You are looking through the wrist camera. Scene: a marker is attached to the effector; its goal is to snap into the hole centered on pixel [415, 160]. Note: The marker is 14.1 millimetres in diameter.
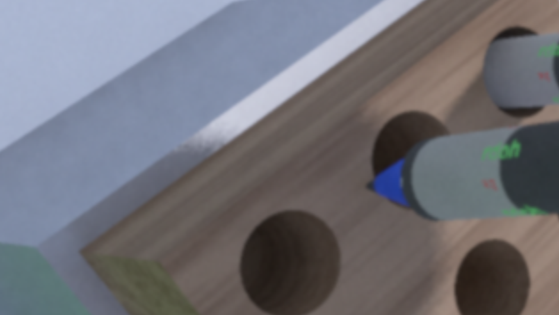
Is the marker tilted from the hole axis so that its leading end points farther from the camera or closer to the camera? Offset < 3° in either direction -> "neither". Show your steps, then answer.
Leading end at (369, 186)
50 mm back along its center line: (541, 169)
If it were straight, that would be at (544, 189)
The difference has a component of 2.4 px closer to the camera
At about 5.07 px/mm, that's 2.4 / 5.07 = 0.5 mm
Its tail end leans asin(0.5 / 50) = 1° that way, so its leading end points farther from the camera
Answer: neither
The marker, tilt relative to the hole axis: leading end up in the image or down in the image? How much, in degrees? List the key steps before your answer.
Leading end at (369, 186)
50 mm back along its center line: (541, 169)
If it were straight, that would be at (544, 189)
The difference has a component of 20.0 px up in the image
At about 6.52 px/mm, that's 20.0 / 6.52 = 3.1 mm
Its tail end leans asin(3.1 / 50) = 4° that way, so its leading end points down in the image
Answer: Down, 4°
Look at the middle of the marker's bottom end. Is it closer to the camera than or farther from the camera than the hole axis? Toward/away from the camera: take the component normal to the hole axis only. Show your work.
Leading end at (369, 186), hole at (415, 160)
Gap along the axis ≈ 0.2 mm
Pushed straight in, it lands at (368, 186)
Its miss has a component of 46.9 px closer to the camera
Scale that way ≈ 4.68 px/mm
Offset = 46.9 / 4.68 = 10.0 mm
Answer: Closer
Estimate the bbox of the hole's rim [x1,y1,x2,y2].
[371, 110, 457, 210]
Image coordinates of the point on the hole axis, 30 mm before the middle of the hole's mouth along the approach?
(514, 159)
